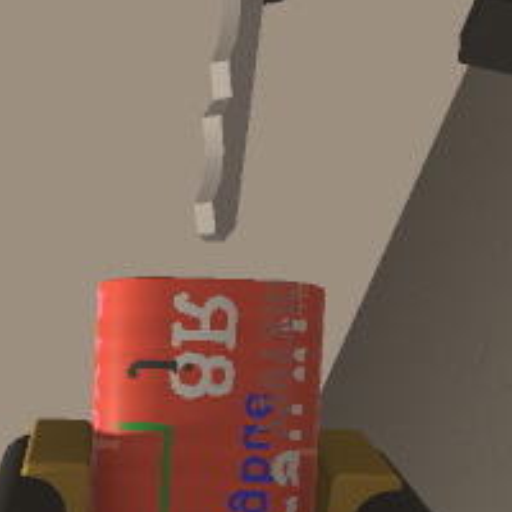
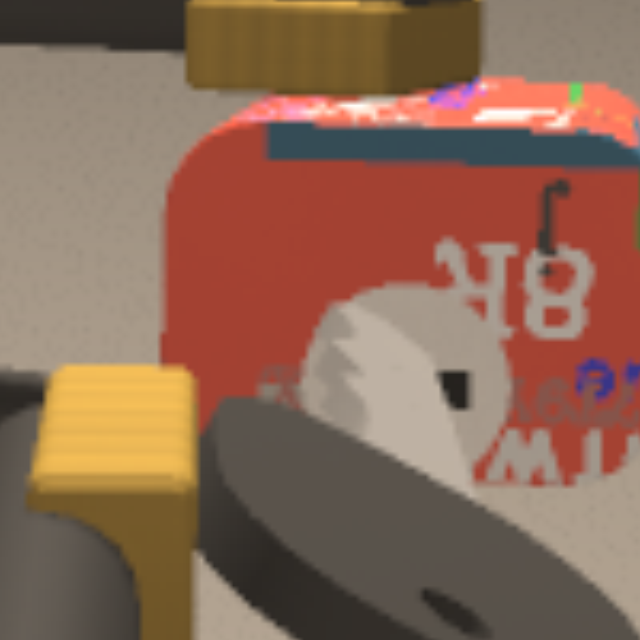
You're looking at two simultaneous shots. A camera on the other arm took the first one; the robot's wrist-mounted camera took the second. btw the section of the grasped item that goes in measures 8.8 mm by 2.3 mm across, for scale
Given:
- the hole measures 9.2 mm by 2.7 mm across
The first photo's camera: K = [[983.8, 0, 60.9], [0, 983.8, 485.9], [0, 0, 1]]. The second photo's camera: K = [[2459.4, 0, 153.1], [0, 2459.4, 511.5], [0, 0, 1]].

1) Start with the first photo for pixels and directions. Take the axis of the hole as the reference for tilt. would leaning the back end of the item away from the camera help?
no
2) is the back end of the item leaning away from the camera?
yes
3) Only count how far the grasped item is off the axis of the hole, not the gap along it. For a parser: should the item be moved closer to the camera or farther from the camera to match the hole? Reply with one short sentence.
It should be moved farther from the camera.
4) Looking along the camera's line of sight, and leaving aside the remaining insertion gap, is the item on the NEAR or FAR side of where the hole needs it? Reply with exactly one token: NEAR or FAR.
NEAR
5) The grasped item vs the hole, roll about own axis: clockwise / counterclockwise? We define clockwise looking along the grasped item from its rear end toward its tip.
Clockwise
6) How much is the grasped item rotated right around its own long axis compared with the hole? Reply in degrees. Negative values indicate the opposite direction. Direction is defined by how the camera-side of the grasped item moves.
-29
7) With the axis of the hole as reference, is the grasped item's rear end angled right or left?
Right
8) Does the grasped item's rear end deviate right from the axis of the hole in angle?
Yes
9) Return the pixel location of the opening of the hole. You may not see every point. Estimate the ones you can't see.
x=249, y=301
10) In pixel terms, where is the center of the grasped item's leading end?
x=210, y=238
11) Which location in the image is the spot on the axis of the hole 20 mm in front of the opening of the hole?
x=257, y=135
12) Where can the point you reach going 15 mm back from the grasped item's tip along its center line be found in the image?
x=225, y=119
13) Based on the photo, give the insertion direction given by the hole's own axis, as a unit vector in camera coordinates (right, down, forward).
[-0.04, 1.00, 0.06]
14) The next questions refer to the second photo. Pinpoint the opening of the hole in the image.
x=405, y=386
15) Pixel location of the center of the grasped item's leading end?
x=362, y=328
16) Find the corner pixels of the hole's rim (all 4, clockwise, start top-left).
x=341, y=365, x=471, y=371, x=469, y=408, x=340, y=402
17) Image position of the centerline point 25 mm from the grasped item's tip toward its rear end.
x=390, y=445
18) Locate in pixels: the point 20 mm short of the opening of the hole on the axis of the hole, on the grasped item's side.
x=381, y=450
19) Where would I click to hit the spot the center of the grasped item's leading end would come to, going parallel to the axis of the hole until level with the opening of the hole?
x=372, y=310
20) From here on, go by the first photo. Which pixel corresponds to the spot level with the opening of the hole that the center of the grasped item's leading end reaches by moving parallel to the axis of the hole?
x=207, y=297
